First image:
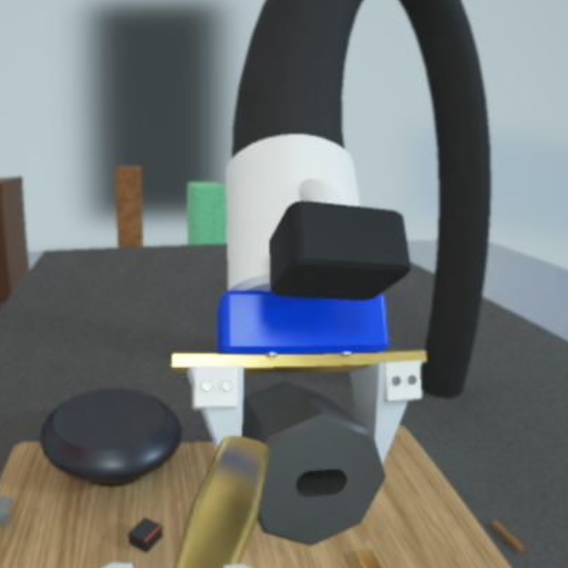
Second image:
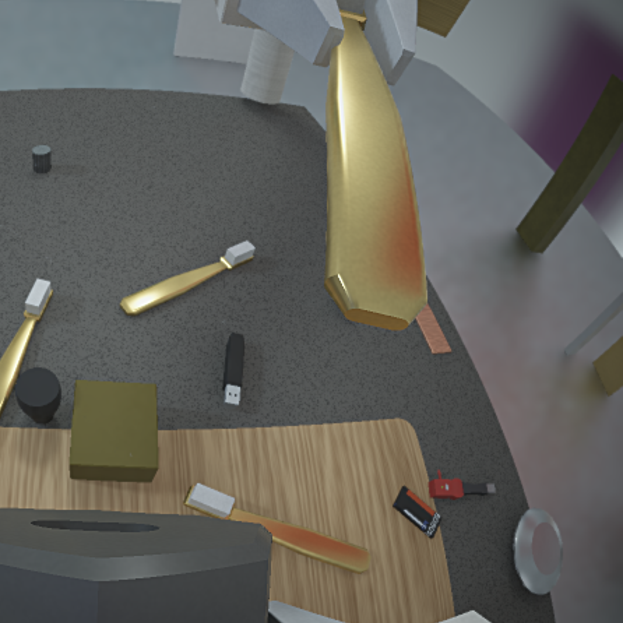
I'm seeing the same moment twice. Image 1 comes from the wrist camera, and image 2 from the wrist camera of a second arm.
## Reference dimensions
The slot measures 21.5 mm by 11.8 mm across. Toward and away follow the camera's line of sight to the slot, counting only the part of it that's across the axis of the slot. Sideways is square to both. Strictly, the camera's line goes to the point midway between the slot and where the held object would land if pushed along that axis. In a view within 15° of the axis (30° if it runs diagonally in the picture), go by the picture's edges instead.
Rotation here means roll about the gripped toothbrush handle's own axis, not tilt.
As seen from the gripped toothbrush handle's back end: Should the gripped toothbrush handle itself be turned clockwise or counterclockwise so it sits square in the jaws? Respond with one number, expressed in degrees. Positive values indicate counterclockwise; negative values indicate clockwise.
9.8

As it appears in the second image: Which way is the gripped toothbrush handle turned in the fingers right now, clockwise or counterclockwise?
Counterclockwise

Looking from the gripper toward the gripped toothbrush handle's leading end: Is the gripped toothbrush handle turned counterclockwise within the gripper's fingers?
No
